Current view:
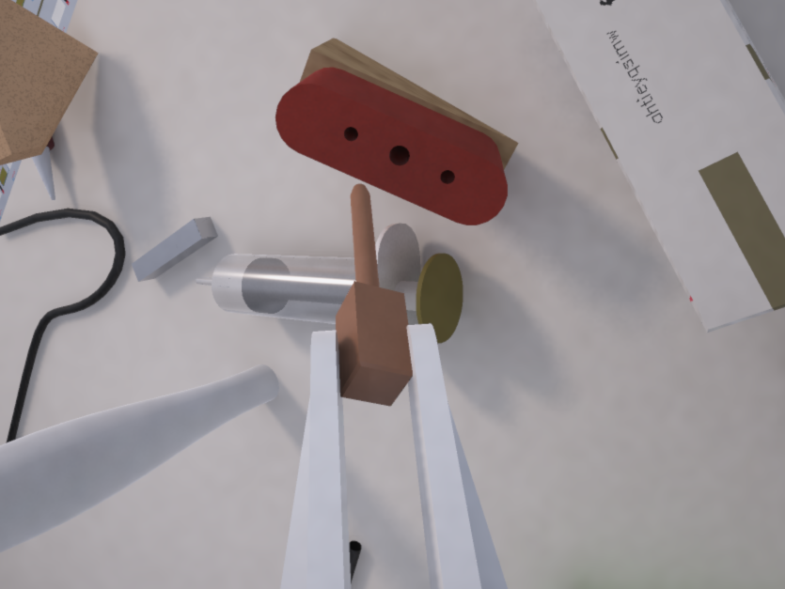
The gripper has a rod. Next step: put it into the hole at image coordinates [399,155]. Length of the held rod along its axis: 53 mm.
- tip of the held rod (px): (359, 189)
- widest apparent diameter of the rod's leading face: 13 px
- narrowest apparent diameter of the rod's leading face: 11 px
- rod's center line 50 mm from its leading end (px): (374, 372)
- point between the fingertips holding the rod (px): (372, 338)
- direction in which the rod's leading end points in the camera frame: [-0.05, -0.68, 0.73]
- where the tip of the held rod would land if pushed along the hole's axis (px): (374, 155)
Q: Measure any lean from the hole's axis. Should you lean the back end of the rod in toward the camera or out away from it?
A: toward
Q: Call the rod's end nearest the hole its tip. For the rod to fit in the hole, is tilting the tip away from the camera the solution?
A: Yes
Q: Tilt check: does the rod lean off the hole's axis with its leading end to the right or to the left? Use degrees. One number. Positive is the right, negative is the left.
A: -16
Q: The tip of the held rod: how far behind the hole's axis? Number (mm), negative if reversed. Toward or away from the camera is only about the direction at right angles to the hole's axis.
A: 2
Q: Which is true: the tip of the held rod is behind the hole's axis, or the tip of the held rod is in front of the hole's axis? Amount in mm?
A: behind, 2 mm
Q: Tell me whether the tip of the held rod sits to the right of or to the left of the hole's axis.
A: left
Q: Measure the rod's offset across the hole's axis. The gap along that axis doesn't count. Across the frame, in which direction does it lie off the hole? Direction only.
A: left
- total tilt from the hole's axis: 21°
